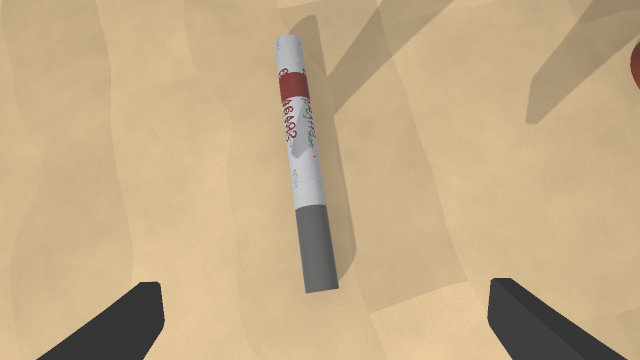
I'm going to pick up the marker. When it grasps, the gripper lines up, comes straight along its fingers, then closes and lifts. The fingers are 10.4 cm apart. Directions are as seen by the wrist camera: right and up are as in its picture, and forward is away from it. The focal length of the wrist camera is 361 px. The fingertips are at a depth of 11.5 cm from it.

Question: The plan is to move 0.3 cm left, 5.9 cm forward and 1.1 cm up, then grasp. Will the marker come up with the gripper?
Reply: Yes.

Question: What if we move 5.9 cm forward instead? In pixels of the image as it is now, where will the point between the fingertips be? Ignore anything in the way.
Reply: (322, 259)

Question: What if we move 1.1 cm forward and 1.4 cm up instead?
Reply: (324, 249)
